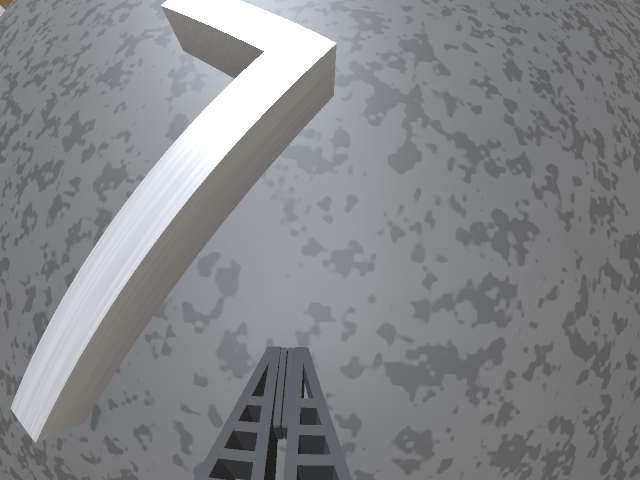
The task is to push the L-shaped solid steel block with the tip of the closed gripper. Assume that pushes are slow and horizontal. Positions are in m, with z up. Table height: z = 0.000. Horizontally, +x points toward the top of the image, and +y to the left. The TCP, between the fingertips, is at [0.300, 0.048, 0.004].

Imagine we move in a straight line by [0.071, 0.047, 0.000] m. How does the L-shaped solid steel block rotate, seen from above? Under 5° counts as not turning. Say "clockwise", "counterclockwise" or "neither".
neither
